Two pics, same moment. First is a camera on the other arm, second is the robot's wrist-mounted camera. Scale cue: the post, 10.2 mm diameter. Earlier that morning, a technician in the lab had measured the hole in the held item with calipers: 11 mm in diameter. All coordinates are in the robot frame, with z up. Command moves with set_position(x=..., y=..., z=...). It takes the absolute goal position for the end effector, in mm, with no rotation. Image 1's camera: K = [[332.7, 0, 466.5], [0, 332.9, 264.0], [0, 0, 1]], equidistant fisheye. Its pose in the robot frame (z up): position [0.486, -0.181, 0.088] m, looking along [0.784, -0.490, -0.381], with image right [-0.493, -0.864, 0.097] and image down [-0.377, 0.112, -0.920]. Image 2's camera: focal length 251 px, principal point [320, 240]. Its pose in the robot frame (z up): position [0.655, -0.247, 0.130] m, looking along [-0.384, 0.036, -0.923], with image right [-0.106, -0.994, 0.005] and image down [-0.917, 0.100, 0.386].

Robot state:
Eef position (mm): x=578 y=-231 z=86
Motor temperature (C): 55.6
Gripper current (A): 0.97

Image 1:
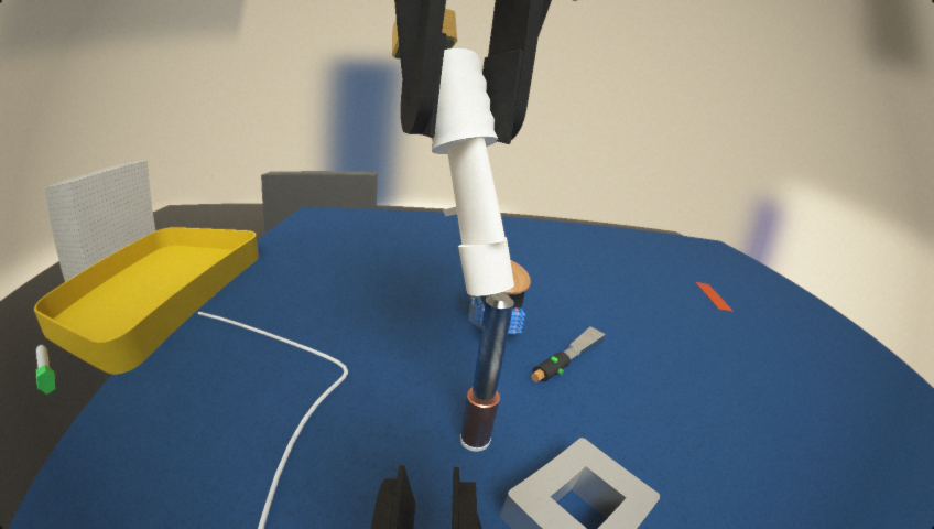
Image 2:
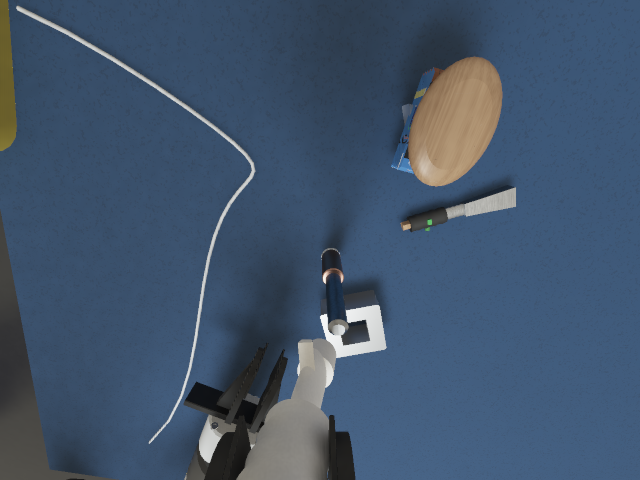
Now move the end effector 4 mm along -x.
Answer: set_position(x=574, y=-231, z=86)
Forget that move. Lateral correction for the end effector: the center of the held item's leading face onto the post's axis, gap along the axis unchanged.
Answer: set_position(x=584, y=-240, z=86)
